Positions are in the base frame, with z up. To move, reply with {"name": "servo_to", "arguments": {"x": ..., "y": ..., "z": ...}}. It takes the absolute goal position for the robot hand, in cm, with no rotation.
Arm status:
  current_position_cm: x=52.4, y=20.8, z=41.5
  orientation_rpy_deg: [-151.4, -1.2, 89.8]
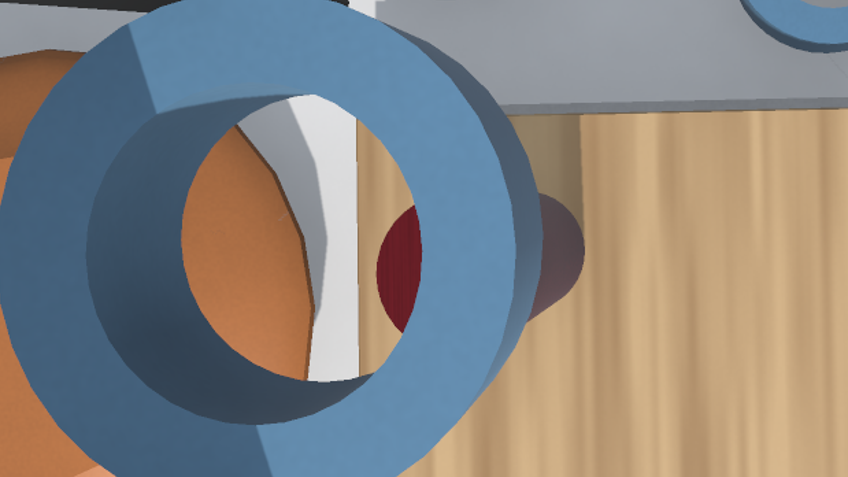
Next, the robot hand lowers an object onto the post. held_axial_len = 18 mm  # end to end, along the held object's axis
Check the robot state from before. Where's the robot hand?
x=52.4, y=20.8, z=41.5
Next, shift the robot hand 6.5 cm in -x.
{"name": "servo_to", "arguments": {"x": 45.9, "y": 20.8, "z": 41.5}}
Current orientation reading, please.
[-151.4, -1.2, 89.8]
